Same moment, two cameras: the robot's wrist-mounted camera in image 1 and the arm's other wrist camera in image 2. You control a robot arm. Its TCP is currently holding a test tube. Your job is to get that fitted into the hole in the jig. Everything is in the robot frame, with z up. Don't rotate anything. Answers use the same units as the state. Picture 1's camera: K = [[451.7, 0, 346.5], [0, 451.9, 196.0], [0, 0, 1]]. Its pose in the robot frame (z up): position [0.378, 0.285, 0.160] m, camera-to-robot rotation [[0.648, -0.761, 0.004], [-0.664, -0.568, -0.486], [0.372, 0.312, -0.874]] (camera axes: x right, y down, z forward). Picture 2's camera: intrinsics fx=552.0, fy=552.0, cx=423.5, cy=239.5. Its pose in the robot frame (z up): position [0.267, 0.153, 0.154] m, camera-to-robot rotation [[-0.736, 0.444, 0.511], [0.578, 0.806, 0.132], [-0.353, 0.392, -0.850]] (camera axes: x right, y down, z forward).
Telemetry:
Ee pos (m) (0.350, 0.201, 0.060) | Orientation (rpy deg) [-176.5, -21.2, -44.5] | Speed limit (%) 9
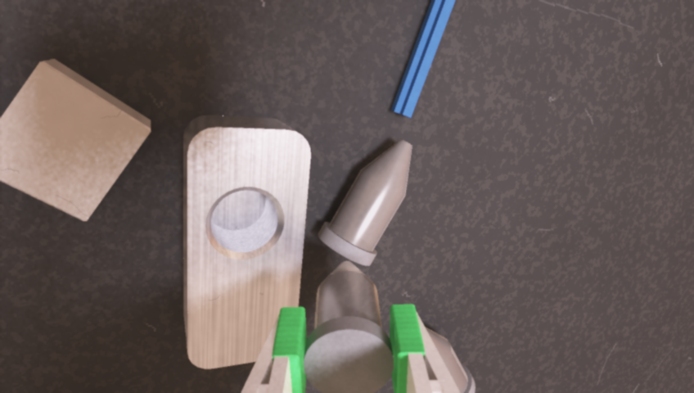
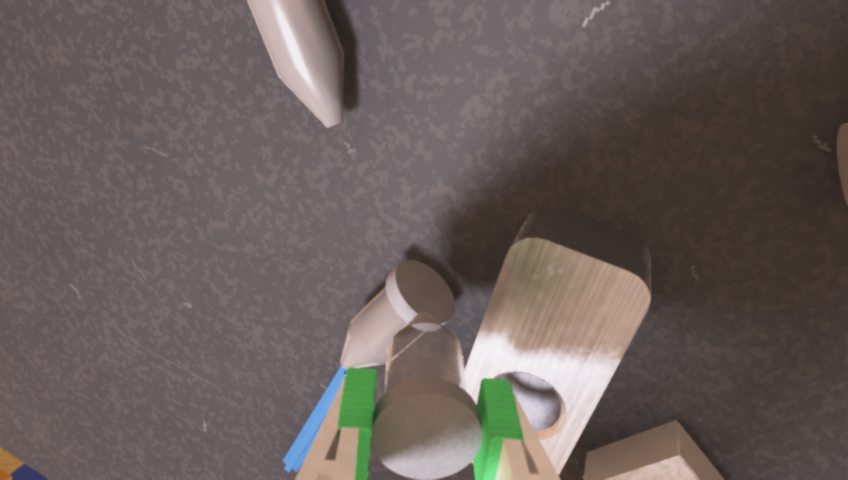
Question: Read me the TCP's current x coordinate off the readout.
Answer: 0.350 m
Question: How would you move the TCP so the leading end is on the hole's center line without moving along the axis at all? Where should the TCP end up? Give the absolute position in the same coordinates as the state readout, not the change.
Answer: (0.342, 0.240, 0.060)
